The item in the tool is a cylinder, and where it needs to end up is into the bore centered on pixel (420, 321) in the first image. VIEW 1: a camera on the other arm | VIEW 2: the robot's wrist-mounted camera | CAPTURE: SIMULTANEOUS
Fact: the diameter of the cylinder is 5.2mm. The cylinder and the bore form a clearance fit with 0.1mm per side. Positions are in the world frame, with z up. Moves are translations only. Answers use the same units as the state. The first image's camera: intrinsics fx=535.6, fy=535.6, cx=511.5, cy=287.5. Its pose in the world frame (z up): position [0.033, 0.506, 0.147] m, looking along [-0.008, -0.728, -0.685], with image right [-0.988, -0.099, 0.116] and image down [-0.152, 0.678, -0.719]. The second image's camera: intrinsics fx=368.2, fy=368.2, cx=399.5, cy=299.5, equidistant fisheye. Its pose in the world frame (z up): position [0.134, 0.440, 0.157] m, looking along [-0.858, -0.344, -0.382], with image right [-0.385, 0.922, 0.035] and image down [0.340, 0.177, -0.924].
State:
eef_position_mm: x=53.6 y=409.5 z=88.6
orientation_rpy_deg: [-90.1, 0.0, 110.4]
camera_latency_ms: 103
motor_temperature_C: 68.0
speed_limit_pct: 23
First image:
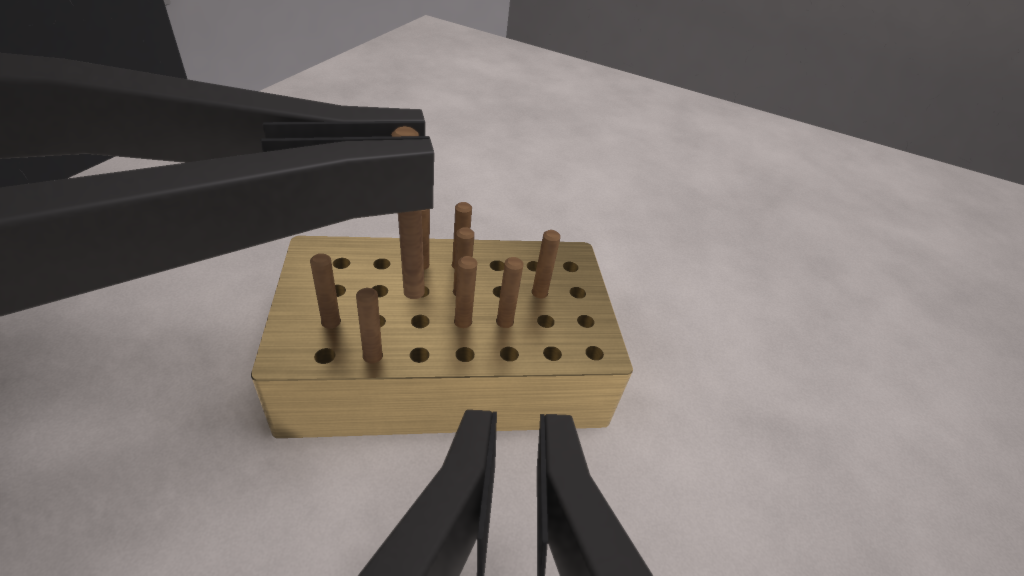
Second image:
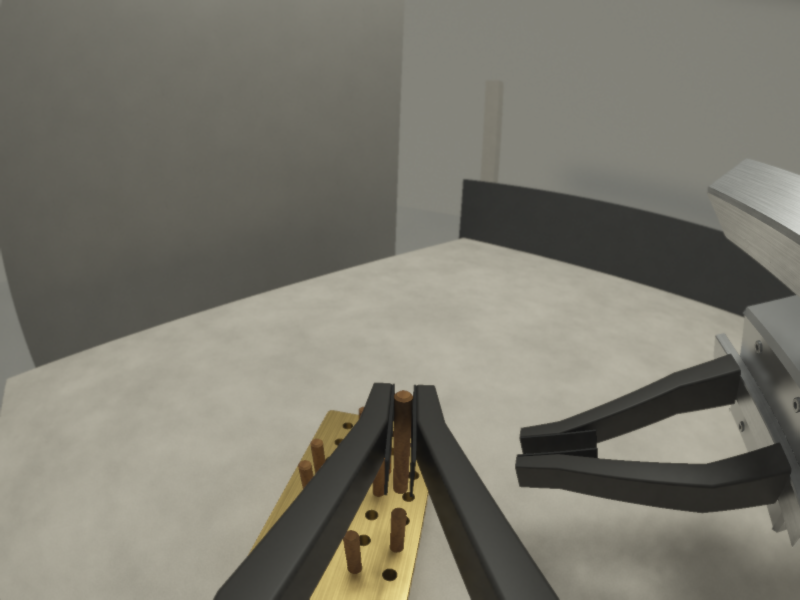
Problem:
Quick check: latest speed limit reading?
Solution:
23%
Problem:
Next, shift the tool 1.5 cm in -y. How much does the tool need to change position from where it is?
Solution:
x=0.0 y=-15.0 z=0.0
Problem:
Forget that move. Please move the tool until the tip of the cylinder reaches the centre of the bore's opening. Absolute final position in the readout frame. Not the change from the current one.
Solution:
x=54.6 y=398.4 z=66.4
